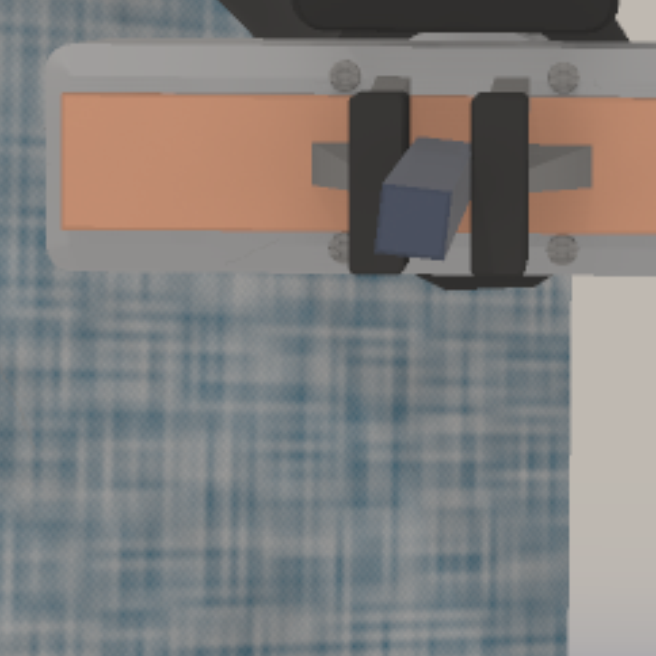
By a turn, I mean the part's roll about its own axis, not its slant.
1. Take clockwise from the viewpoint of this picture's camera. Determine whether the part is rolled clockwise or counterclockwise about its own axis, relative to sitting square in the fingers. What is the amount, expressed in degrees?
Clockwise, 6°
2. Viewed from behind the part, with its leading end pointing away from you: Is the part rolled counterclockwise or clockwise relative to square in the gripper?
Counterclockwise
